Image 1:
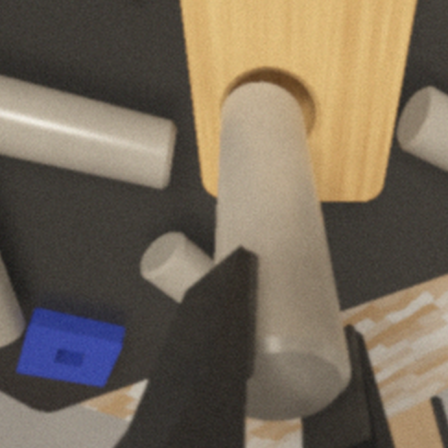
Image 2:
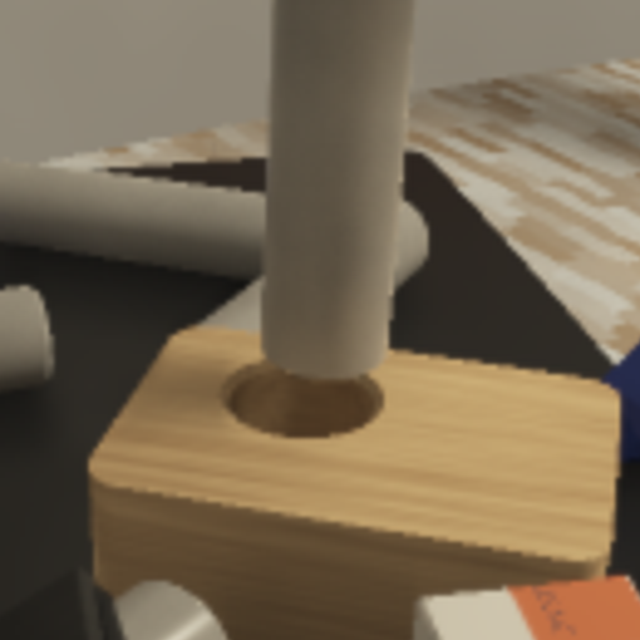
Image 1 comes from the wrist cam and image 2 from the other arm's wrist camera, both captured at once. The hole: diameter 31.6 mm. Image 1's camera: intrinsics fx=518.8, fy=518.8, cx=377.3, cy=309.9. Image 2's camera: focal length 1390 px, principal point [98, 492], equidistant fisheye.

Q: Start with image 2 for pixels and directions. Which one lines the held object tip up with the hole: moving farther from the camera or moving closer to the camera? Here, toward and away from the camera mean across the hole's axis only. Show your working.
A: Image 2: tip at [322, 354], hole at [302, 395]
Image 1: tip at [262, 120], hole at [271, 117]
Let g be the gap along the axis, d the offset away from image 2's camera, and s the offset to the right in image 2
s ≈ 4.1 mm
In image 2 it looks 8.8 mm out along the axis: 0.87 g + 0.5 d = 8.8
In image 1 it looks -3.0 mm across the axis (right is positive): -0.99 d - 0.13 s = -3.0
Solving: g = 8.7 mm, d = 2.5 mm
Final answer: closer

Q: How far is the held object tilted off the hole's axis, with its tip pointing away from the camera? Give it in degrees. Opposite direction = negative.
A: 1

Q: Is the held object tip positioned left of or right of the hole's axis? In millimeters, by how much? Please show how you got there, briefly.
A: Tip at [322, 354], hole at [302, 395]
Gap along the axis ≈ 8.7 mm
Pushed straight in, it lands at [321, 390]
Its miss has a component of 18.9 px right
Scale that way ≈ 4.62 px/mm
Offset = 18.9 / 4.62 = 4.1 mm
Final answer: right, 4.1 mm

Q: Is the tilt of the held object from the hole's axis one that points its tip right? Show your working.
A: Tip at [322, 354]
50 mm back along its center line: [336, 134]
If it were straight, that would be at [329, 132]
The difference has a component of 7.3 px right
At about 5.07 px/mm, that's 7.3 / 5.07 = 1.4 mm
Its rear end leans asin(1.4 / 50) = 2° that way, so its tip points left
Final answer: no

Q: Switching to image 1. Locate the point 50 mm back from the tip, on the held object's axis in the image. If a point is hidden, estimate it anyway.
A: [269, 209]

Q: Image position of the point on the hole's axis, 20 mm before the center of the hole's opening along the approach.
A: [274, 148]

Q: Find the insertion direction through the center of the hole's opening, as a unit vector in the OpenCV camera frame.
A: [-0.17, -0.75, 0.64]

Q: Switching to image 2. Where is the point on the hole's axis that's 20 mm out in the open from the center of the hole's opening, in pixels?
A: [304, 311]

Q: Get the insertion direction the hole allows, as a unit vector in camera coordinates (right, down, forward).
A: [0.05, 0.83, 0.56]

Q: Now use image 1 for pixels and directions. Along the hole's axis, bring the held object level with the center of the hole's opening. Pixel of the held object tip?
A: [262, 107]
